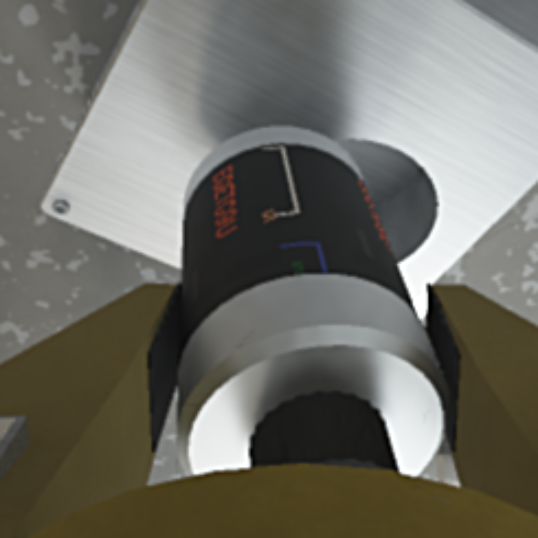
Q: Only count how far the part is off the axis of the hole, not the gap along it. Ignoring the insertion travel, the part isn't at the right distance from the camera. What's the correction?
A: Move it farther from the camera.
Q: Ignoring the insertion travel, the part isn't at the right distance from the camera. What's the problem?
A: It's too close to the camera.
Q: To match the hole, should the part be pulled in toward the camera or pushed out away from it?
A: Pushed out
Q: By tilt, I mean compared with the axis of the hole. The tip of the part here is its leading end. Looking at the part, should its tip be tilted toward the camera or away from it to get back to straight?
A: toward
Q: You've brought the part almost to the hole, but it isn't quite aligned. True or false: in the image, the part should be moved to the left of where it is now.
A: False
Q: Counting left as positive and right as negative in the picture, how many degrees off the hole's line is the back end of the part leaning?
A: -8°
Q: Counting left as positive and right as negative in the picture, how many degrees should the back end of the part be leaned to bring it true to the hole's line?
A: 8°
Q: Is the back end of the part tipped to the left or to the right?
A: right
